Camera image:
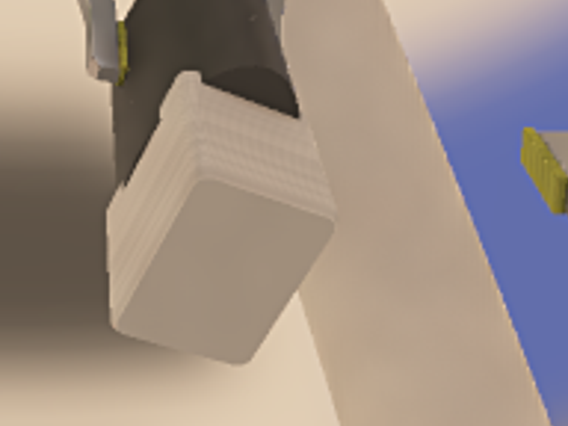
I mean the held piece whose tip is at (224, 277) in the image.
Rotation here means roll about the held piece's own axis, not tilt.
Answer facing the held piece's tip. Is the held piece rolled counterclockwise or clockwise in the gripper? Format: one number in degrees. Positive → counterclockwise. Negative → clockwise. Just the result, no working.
-10
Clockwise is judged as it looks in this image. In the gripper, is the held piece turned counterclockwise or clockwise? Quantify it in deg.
10° clockwise
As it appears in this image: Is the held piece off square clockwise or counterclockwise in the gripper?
Clockwise
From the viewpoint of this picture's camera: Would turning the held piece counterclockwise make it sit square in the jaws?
Yes
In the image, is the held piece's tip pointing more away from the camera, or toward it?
Toward
